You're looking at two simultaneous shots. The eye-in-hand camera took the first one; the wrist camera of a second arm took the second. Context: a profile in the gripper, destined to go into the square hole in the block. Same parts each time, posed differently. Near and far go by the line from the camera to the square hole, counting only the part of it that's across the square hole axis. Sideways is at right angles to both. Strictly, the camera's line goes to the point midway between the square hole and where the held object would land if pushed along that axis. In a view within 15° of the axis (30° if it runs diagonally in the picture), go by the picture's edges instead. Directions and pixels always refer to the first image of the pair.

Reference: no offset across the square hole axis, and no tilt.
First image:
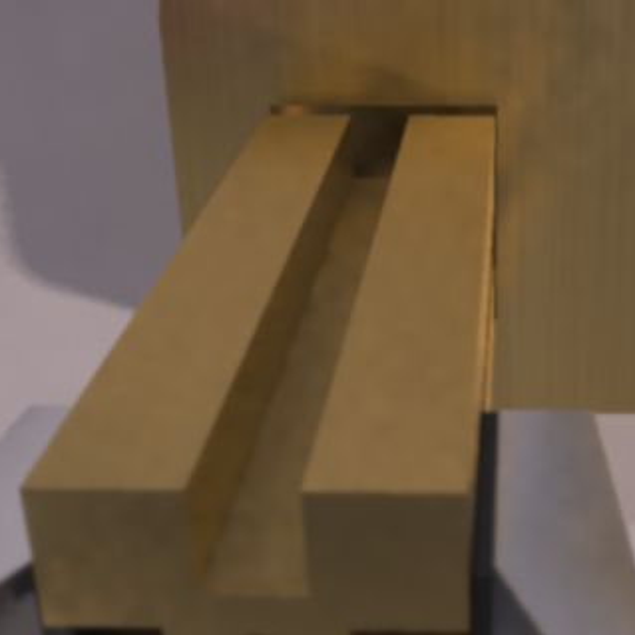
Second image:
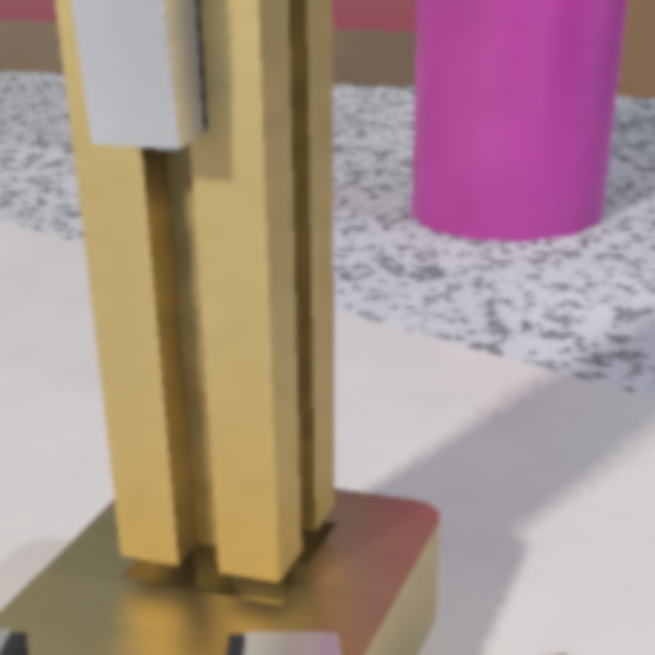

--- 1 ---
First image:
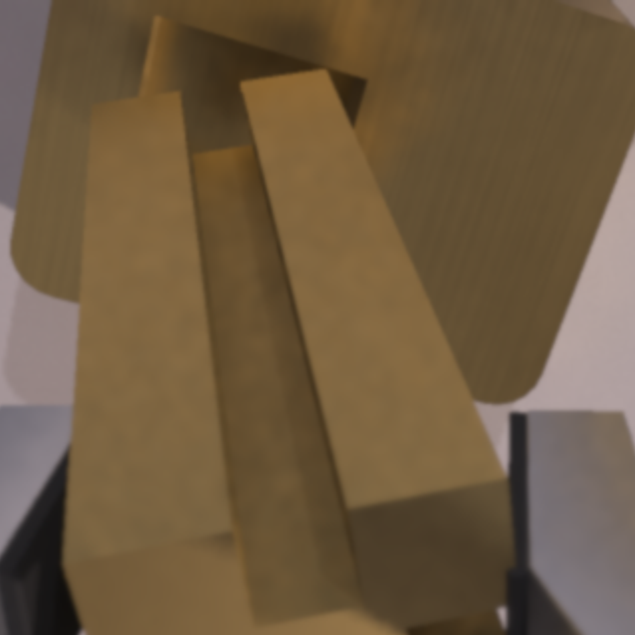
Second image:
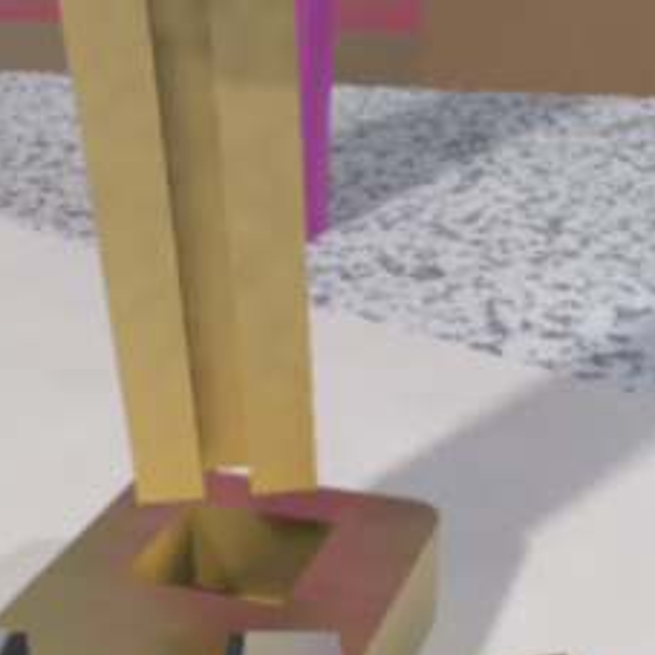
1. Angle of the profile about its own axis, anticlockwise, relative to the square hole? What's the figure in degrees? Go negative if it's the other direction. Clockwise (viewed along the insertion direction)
23.6
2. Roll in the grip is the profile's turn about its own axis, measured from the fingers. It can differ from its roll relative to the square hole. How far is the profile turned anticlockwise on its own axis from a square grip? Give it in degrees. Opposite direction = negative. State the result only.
4.8
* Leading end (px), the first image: [231, 197]
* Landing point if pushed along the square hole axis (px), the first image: [238, 151]

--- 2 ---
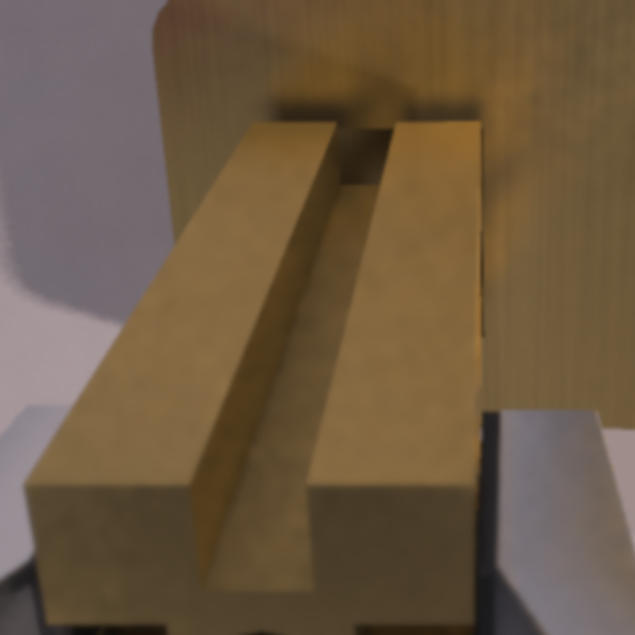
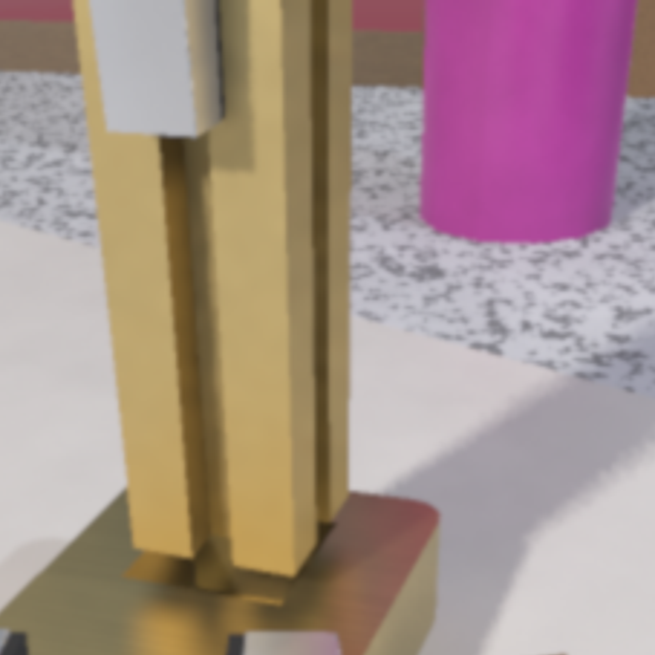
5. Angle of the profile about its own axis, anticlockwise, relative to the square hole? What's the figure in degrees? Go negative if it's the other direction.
0.0
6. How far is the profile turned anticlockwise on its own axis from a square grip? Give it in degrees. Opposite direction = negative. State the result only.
0.0
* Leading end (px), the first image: [371, 232]
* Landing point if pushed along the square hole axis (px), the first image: [375, 217]

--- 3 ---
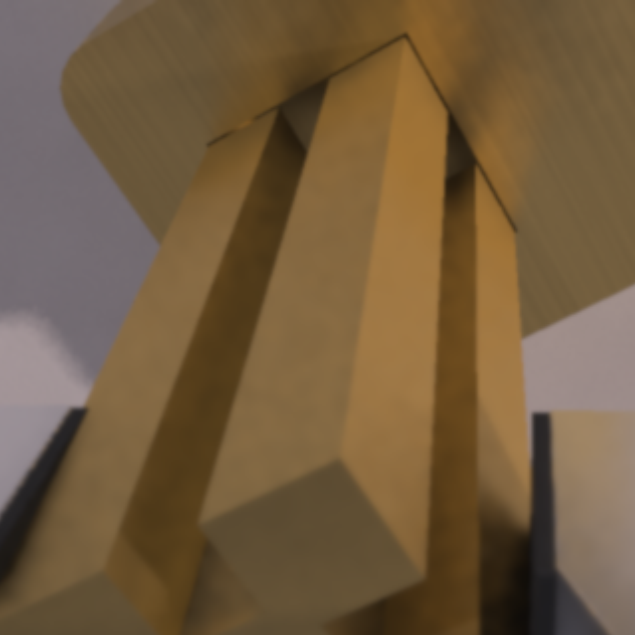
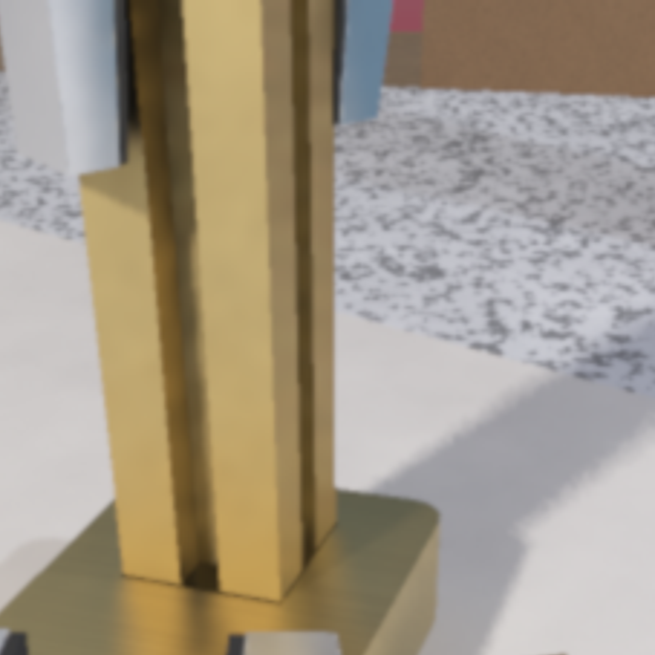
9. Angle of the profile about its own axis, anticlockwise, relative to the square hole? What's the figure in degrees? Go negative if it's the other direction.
0.0
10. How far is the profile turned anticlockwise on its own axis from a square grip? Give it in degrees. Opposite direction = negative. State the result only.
28.1
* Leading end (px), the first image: [364, 189]
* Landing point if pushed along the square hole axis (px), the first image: [364, 189]

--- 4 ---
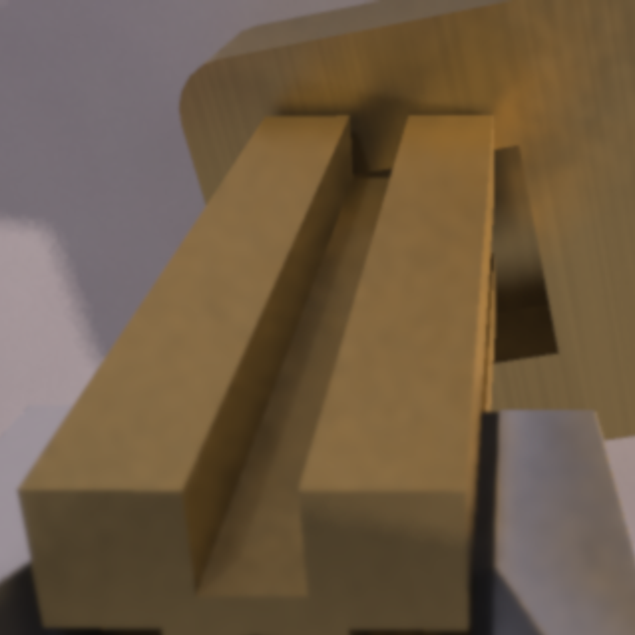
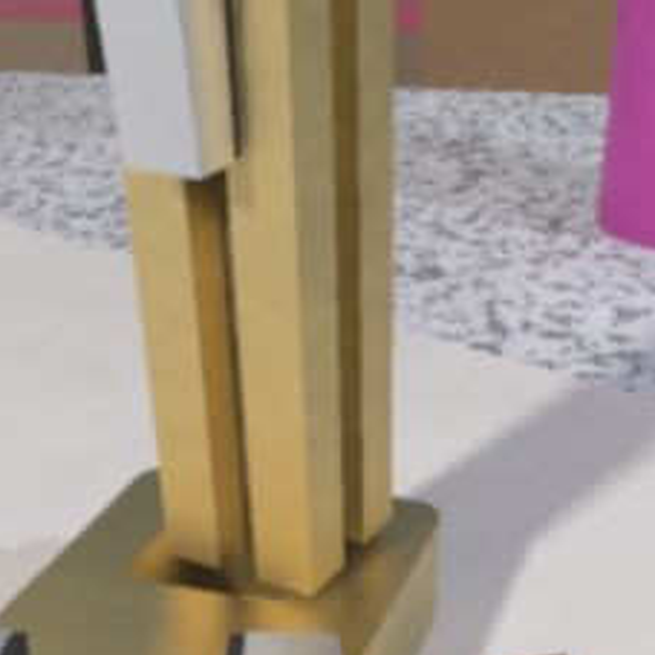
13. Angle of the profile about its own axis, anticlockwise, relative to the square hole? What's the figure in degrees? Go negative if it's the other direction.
-10.9
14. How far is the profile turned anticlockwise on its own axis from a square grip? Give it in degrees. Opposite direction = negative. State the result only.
0.5
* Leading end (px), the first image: [384, 225]
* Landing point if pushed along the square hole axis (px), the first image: [386, 221]
